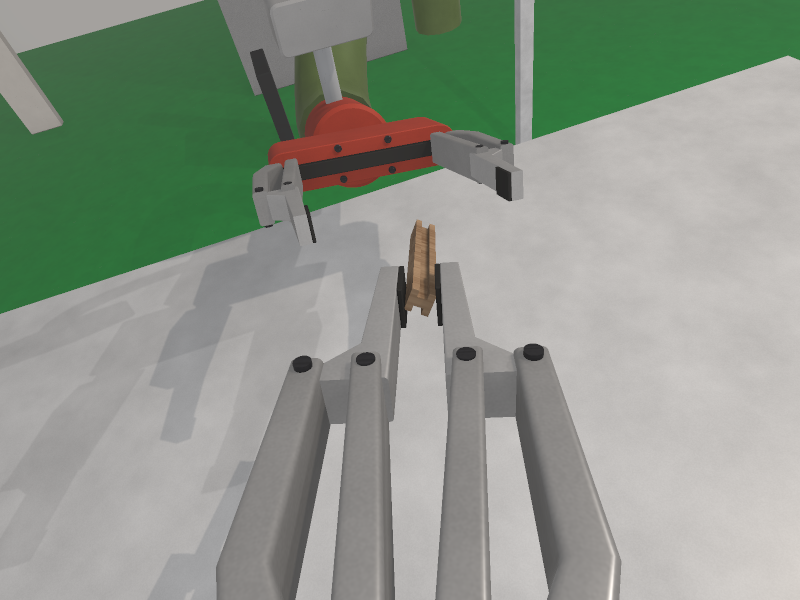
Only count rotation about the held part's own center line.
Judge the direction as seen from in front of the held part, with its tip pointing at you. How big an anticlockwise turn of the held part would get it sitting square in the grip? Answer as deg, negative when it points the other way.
-24.2

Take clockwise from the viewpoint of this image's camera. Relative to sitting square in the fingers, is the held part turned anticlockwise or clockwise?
clockwise

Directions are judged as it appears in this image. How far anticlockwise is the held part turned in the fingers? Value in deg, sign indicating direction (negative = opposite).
-24.2
